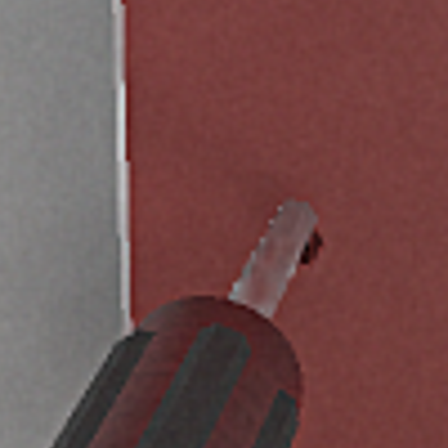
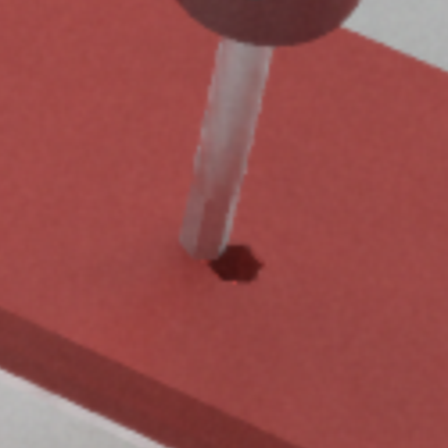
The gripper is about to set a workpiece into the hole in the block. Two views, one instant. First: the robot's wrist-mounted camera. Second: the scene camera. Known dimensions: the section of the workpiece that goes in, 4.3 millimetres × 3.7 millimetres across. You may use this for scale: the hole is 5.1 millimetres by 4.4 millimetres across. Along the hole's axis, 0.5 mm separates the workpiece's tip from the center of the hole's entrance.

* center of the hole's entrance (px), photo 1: [296, 245]
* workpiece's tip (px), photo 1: [296, 217]
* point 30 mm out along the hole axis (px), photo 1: [305, 362]
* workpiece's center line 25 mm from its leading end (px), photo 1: [246, 314]
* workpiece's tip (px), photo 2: [203, 242]
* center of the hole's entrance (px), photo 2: [234, 261]
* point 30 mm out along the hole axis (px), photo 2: [306, 11]
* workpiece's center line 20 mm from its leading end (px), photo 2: [231, 112]
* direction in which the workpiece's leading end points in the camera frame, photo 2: [-0.01, 0.60, 0.80]
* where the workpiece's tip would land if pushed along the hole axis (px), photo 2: [202, 246]
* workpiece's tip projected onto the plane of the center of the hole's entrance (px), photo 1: [296, 216]
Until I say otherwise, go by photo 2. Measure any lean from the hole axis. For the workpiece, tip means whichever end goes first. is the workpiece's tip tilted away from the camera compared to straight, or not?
yes
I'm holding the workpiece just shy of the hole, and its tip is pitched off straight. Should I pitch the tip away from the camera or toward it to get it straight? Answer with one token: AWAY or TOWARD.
TOWARD
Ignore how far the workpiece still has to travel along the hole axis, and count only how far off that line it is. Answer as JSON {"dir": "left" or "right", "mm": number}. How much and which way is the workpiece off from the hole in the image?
{"dir": "left", "mm": 3}
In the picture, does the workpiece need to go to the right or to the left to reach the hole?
It needs to go to the right.
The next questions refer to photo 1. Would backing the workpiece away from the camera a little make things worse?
No
